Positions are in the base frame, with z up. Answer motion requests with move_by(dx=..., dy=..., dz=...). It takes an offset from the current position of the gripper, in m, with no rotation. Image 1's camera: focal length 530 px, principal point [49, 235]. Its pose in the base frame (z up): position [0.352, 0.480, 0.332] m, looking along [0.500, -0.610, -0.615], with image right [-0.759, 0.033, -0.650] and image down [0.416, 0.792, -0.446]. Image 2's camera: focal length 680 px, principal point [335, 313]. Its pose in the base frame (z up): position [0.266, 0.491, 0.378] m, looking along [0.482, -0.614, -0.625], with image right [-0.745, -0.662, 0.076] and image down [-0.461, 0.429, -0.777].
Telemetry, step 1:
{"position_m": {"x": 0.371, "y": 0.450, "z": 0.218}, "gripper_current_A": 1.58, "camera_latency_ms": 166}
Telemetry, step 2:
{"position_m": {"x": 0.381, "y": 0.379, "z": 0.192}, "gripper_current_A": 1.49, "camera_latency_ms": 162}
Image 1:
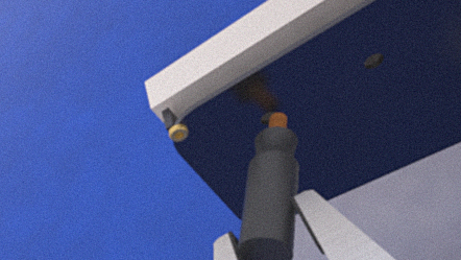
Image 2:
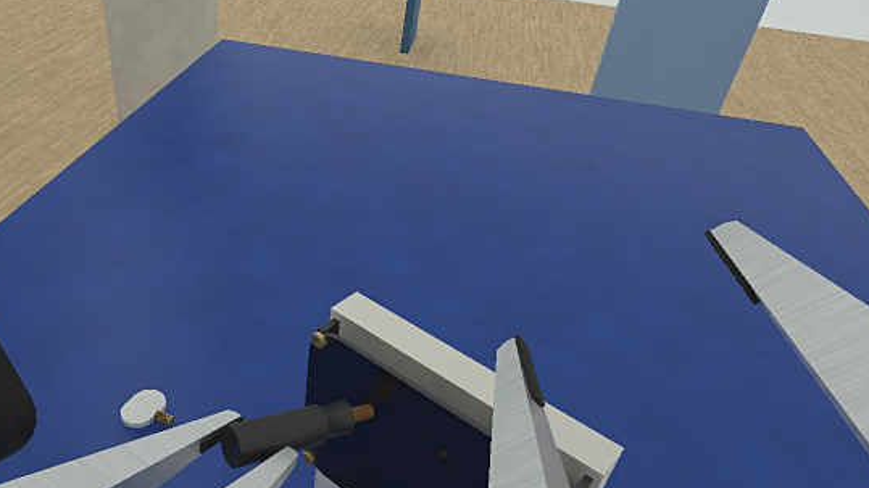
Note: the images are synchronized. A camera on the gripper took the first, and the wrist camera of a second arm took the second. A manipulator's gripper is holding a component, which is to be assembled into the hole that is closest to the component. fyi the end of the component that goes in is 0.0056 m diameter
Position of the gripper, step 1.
{"x": 0.371, "y": 0.450, "z": 0.218}
